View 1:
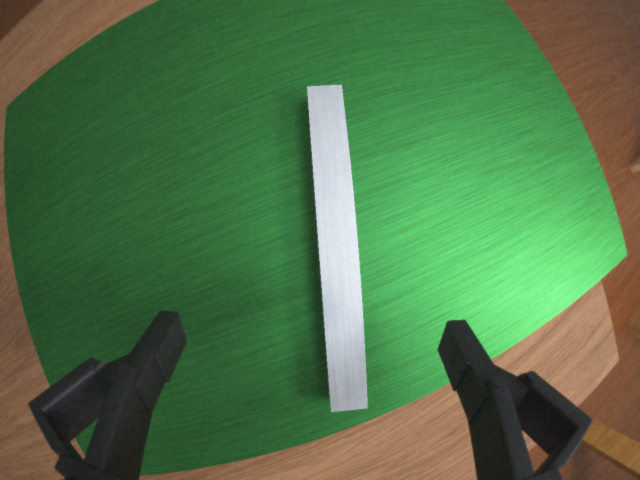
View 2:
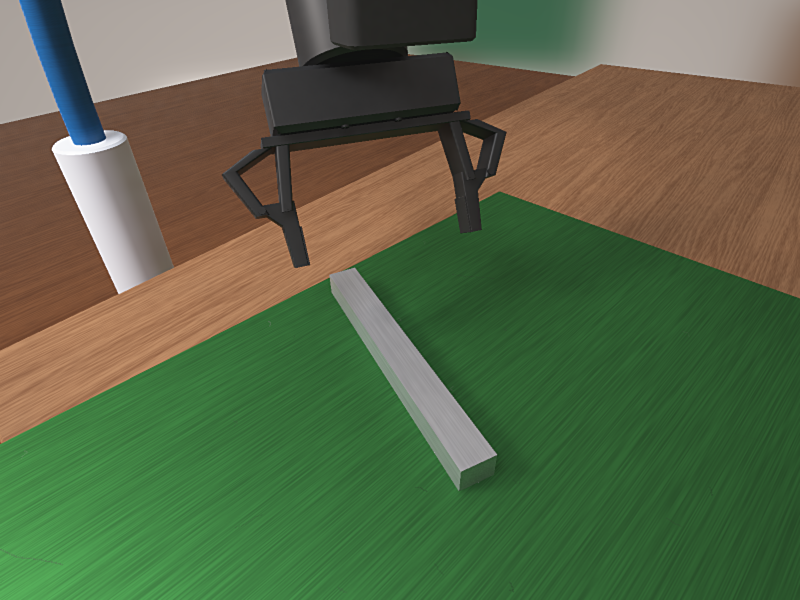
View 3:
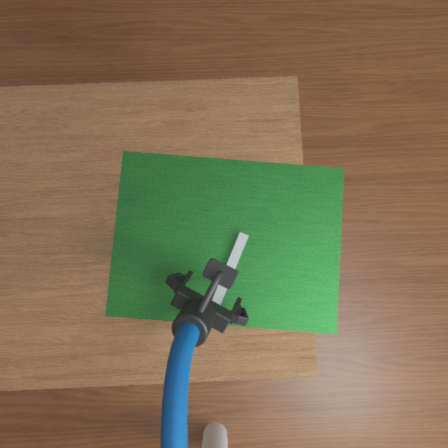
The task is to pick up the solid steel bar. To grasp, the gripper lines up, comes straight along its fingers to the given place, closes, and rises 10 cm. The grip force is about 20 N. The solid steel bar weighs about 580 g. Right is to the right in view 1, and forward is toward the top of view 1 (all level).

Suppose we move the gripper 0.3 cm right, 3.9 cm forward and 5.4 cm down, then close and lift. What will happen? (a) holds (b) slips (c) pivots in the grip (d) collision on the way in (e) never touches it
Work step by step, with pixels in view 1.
Open fingertips: (224, 243) and (410, 249)
Their height above the table: 1.1 cm
Way in: clear.
The fingers overlap it by 1.3 cm from their tips.
Width at the pads: 2.1 cm
Once gripped, the pads press on it head-on.
Weight: about 580 g
Center of mass: (337, 244)
The pads can hold that.
Answer: a
